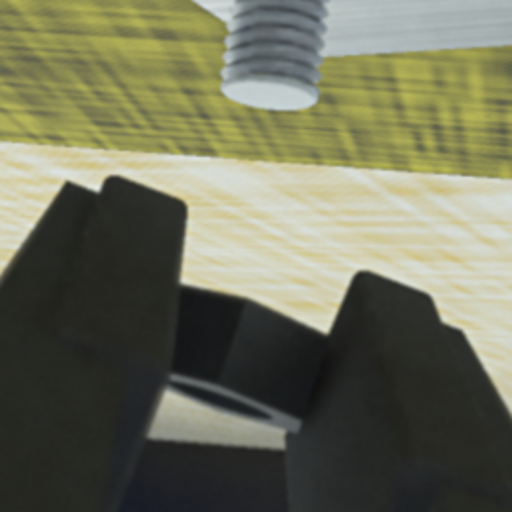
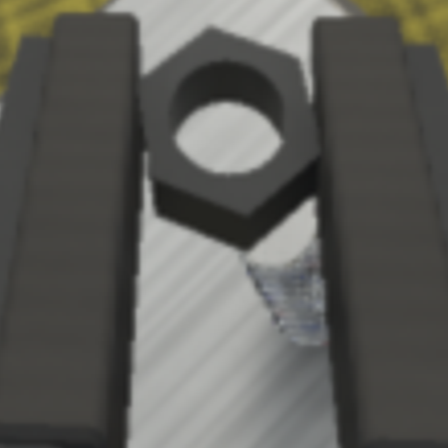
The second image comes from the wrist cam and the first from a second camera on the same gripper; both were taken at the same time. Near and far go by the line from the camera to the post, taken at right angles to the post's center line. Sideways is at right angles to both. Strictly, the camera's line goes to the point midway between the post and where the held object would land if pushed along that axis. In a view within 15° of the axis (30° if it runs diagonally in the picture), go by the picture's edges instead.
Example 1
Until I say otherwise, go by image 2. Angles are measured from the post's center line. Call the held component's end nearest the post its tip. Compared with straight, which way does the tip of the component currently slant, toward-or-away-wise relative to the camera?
Away from the camera
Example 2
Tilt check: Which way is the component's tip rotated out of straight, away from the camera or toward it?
The tip is rotated 5° away from the camera.
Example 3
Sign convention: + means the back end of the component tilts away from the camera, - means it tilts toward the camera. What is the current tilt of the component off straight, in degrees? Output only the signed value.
-5
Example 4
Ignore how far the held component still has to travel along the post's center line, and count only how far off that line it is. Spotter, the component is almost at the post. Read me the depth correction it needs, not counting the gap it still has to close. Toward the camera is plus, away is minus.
-2.5 mm
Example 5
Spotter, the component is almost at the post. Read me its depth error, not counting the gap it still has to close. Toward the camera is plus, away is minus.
+2.5 mm
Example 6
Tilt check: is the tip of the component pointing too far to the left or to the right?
left
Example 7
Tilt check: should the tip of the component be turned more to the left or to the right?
right
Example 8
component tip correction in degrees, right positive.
11
